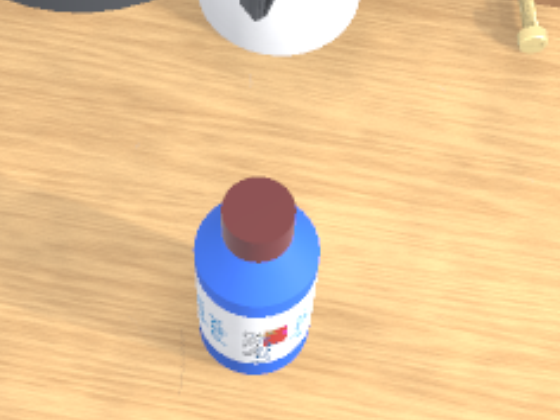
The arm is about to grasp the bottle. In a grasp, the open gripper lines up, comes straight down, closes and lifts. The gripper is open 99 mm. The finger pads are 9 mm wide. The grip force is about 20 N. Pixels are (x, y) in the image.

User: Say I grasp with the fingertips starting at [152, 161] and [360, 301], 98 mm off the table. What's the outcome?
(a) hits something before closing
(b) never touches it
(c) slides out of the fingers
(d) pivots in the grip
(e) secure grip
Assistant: e
